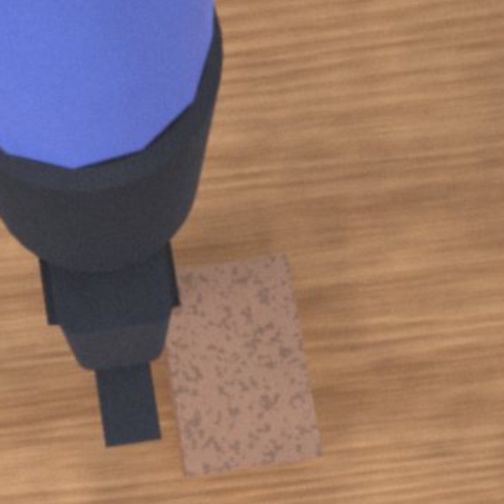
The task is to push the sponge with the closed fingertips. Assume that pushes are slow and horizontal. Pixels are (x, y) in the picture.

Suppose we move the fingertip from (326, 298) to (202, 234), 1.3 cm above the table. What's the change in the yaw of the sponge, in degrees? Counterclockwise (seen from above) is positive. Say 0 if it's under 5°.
30

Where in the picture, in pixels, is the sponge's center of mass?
(233, 368)

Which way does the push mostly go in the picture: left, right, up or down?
left
